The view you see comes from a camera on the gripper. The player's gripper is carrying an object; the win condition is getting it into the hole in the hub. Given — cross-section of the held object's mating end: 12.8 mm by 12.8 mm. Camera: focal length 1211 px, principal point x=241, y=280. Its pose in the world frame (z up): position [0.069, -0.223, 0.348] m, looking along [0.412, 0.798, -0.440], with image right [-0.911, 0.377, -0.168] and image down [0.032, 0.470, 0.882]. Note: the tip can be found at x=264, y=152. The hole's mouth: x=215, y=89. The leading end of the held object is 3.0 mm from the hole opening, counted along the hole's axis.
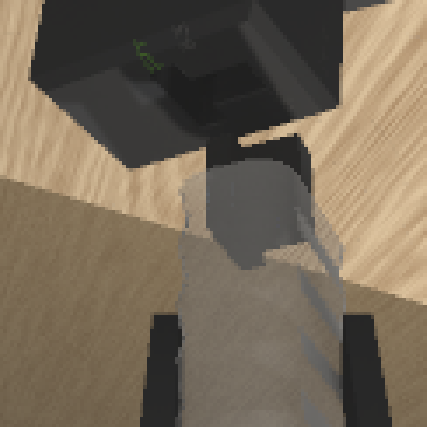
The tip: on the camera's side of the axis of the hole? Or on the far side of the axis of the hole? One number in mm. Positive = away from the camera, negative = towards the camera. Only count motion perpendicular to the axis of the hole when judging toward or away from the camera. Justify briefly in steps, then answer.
Tip at x=264, y=152, hole at x=215, y=89
Gap along the axis ≈ 3.0 mm
Pushed straight in, it lands at x=265, y=135
Its miss has a component of 41.3 px away from the camera
Scale that way ≈ 4.23 px/mm
Offset = 41.3 / 4.23 = 9.8 mm
Answer: 9.8
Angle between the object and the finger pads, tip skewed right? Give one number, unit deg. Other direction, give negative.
0
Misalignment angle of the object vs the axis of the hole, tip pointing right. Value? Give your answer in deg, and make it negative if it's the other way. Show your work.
Tip at x=264, y=152
30 mm back along its center line: x=266, y=332
If it were straight, that would be at x=252, y=333
The difference has a component of 14.5 px right
At about 7.43 px/mm, that's 14.5 / 7.43 = 2.0 mm
Its tail end leans asin(2.0 / 30) = 4° that way, so its tip points left
Answer: -4
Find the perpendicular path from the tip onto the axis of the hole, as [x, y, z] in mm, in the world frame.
[2.9, -12.2, 0.2]
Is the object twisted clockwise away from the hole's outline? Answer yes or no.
Yes
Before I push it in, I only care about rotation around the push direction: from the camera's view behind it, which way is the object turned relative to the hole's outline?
Clockwise
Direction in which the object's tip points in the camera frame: [0.00, -0.86, 0.51]
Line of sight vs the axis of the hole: 52 degrees
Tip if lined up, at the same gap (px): x=213, y=106
